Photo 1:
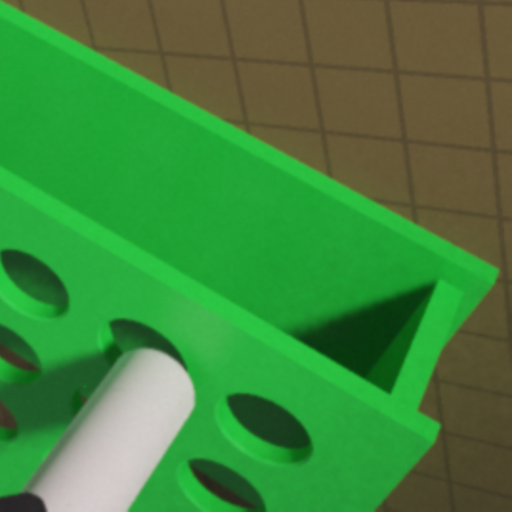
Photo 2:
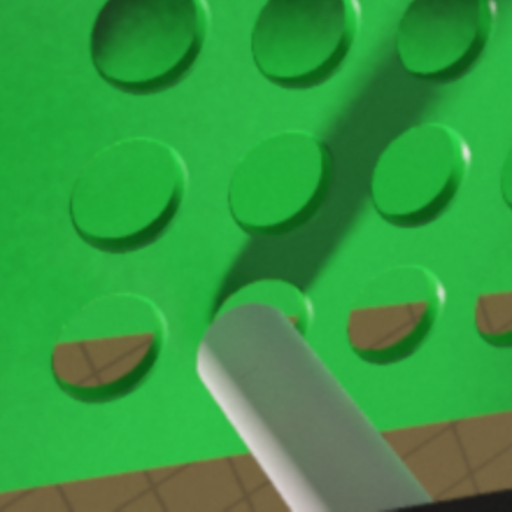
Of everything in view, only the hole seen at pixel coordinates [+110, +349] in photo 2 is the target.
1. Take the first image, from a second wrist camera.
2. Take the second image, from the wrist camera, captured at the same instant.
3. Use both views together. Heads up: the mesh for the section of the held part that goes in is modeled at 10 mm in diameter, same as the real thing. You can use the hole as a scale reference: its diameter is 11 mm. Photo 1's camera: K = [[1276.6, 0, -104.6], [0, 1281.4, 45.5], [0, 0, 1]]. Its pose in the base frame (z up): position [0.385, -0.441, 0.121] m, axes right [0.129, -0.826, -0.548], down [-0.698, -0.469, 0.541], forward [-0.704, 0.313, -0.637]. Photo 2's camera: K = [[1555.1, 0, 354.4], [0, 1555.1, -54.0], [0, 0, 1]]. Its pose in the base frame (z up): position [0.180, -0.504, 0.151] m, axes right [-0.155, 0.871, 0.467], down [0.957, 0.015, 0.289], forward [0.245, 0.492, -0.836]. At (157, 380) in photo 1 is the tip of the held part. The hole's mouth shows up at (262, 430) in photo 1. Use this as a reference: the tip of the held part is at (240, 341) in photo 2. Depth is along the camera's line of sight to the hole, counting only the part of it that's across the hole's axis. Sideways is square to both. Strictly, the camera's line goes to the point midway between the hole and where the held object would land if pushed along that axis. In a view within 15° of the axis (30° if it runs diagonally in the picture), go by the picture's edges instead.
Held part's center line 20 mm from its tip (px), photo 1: (76, 496)
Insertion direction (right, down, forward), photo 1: [0.55, -0.54, 0.64]
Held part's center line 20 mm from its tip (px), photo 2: (339, 475)
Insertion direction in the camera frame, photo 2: [-0.47, -0.29, 0.84]
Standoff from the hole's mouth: 0.2 cm
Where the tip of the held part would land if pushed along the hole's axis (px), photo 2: (233, 333)
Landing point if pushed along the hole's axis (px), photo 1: (163, 370)

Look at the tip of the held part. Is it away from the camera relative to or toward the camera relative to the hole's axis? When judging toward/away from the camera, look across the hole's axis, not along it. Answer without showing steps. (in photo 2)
Away

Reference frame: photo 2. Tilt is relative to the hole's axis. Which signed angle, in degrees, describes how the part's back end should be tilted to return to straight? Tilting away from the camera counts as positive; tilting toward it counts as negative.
-7°

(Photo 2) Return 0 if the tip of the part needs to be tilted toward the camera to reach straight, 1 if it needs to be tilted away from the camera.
1
